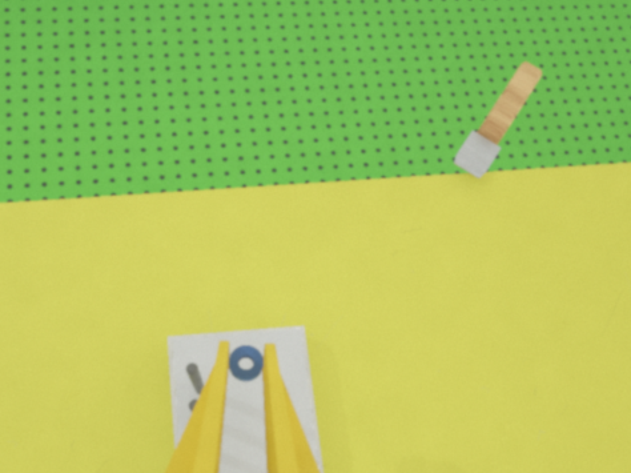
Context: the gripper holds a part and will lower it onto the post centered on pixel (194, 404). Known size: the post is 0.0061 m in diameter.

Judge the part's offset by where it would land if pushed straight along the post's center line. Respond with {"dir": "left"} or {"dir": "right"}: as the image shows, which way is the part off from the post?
{"dir": "right"}
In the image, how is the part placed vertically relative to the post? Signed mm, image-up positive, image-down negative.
+16.8 mm
